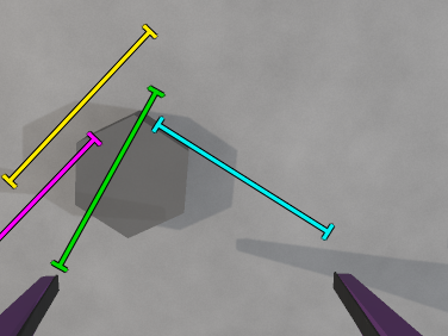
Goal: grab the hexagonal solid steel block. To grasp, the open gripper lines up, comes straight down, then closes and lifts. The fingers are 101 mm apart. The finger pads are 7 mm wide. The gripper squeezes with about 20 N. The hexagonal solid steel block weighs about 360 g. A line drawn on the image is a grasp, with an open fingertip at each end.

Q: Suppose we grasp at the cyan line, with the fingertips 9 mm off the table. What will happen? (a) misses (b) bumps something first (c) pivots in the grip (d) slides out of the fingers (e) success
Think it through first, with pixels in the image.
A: Open fingertips: (157, 124) and (328, 231)
Way in: a finger hits the hexagonal solid steel block at (152, 133).
Answer: b
